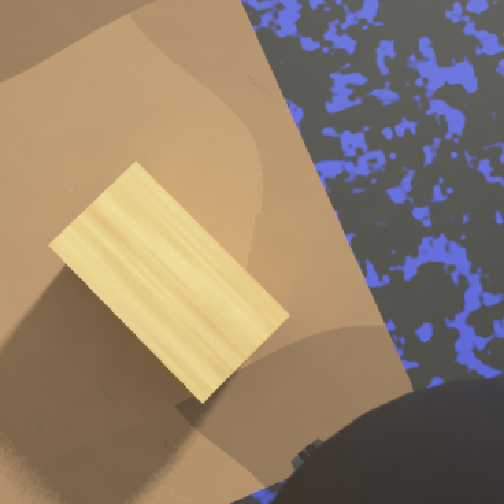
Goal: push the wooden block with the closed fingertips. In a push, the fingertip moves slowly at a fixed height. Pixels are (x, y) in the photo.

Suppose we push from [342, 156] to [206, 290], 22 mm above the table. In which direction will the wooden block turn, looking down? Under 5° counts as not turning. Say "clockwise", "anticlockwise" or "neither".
clockwise
